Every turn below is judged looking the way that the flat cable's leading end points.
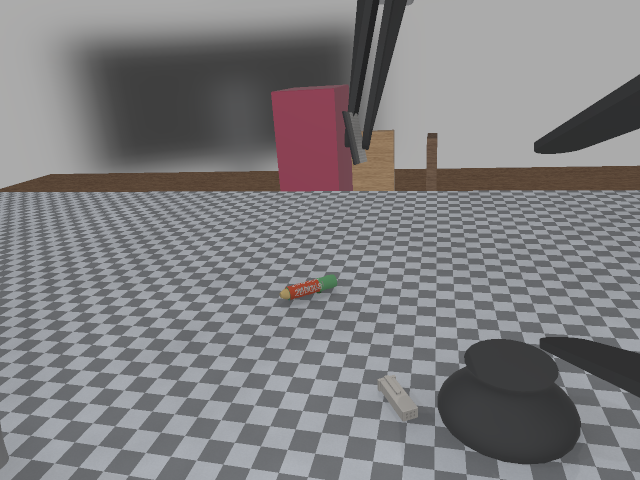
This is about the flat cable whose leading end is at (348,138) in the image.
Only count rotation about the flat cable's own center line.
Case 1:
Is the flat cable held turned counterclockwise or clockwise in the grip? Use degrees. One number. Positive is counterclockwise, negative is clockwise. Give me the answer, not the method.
-20.2
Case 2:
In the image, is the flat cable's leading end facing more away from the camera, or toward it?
Toward
